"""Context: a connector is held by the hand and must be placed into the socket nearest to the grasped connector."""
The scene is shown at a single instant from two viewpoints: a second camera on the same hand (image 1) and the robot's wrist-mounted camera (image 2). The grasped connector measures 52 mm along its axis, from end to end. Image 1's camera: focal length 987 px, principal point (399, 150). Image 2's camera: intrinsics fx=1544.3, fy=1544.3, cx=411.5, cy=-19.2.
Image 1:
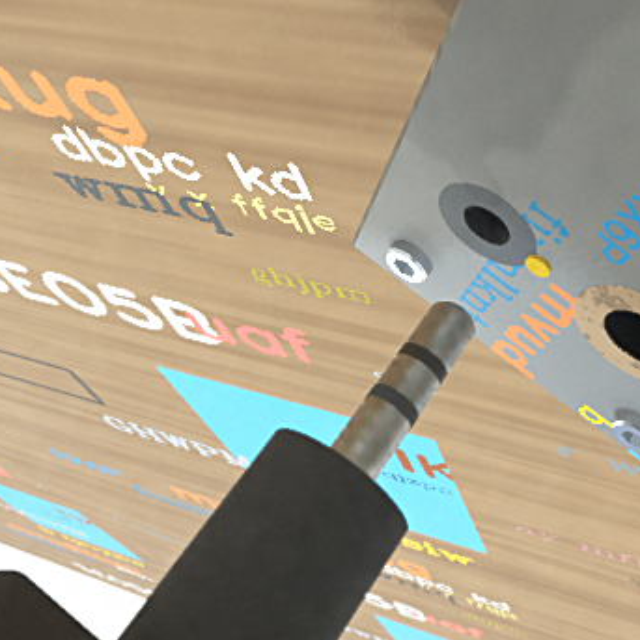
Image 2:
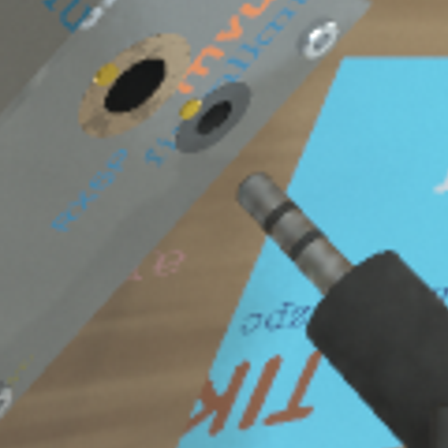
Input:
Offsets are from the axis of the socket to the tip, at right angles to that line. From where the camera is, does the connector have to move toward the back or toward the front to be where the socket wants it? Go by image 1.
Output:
back

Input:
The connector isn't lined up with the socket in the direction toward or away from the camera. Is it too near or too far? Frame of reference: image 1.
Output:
Too near

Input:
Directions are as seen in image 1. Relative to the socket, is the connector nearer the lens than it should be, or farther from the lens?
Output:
Nearer

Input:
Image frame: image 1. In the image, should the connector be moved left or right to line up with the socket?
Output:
Left

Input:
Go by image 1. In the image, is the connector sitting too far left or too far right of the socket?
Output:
Right
